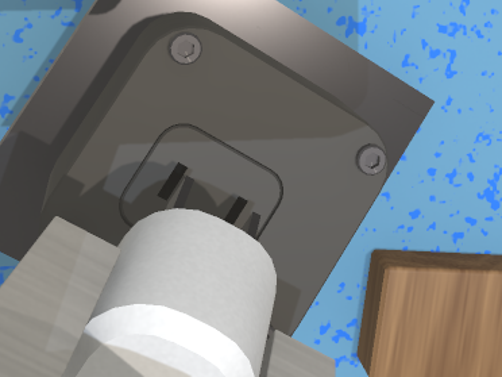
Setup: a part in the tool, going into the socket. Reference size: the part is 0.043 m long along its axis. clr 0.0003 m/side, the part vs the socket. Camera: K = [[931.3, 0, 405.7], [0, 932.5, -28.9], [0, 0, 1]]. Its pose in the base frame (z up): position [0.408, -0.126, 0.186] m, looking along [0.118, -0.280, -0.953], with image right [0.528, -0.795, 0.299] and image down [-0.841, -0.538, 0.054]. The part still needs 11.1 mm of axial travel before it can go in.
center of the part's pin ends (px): [215, 207]
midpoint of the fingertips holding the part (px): [181, 317]
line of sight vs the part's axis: 35 degrees
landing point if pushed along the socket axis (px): [208, 189]
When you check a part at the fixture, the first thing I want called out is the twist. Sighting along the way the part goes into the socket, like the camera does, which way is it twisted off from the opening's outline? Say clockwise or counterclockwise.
counterclockwise
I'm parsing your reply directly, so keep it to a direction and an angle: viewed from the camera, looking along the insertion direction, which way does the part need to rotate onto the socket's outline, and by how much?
clockwise 3°
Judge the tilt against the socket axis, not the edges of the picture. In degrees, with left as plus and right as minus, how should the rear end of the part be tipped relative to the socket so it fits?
-21°
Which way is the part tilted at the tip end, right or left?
Right
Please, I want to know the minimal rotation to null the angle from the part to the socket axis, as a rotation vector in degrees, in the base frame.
[5, 23, 0]
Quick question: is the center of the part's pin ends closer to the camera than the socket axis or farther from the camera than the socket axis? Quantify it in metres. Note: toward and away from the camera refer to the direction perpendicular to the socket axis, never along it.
closer, 0.001 m
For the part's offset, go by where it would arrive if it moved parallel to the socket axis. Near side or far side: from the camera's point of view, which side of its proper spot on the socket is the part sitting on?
Near side
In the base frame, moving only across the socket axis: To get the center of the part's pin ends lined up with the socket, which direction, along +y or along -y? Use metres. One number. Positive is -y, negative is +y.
0.000
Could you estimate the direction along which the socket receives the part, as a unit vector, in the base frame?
[0.00, 0.00, -1.00]
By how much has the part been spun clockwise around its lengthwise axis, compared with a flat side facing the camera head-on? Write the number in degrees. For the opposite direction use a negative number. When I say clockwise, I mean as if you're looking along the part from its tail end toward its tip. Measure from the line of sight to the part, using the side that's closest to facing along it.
13
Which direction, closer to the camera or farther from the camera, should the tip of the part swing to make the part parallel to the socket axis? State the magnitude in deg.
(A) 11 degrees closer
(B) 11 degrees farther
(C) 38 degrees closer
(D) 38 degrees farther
B
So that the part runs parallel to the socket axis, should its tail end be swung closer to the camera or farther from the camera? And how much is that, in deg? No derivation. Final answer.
closer, 11 degrees
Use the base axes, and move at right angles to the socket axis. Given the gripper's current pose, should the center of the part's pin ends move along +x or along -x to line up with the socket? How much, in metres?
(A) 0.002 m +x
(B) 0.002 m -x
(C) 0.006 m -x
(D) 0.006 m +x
B
